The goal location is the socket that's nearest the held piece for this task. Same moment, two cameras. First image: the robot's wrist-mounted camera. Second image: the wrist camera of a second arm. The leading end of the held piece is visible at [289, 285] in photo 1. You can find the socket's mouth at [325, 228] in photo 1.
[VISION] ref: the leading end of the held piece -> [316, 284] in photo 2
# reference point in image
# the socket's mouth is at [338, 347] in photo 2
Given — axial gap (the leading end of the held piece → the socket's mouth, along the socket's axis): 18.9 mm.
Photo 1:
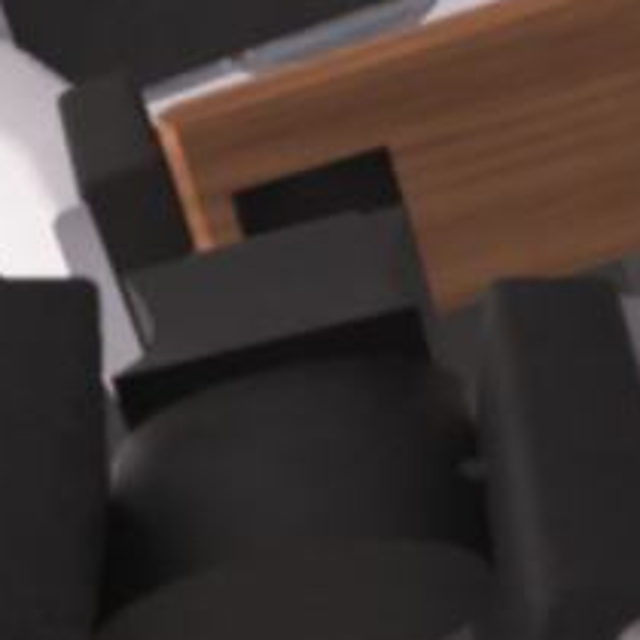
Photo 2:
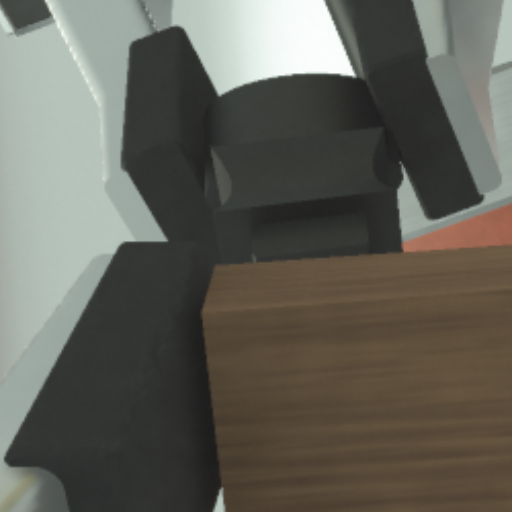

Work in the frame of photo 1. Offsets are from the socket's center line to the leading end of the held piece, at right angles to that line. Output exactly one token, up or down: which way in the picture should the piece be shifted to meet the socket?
up

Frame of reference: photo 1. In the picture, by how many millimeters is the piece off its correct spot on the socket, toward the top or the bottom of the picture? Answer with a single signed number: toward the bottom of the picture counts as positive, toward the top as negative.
+1.6 mm

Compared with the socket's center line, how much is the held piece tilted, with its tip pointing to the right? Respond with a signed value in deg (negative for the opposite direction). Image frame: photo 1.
-3.5

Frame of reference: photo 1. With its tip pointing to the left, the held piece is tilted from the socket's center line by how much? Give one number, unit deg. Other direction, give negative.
+3.5

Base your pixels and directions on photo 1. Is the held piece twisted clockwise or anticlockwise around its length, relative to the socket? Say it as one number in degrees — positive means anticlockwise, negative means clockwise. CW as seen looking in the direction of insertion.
-2.6

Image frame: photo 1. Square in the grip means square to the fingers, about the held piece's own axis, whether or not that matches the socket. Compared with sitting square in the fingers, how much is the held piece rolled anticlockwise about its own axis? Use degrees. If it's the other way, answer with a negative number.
+15.7

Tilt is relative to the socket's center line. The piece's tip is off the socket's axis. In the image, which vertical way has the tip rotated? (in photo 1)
Up
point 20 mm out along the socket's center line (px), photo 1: [313, 264]
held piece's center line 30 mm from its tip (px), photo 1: [290, 528]
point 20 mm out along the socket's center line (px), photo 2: [337, 289]
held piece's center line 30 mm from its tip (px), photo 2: [300, 142]
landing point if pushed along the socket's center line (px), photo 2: [314, 339]
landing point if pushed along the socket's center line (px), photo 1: [303, 249]

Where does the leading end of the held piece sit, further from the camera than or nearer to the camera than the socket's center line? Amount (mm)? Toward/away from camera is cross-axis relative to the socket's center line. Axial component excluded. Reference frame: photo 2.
nearer, 0.8 mm

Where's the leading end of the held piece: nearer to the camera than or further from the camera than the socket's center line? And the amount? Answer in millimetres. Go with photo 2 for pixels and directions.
nearer, 0.8 mm
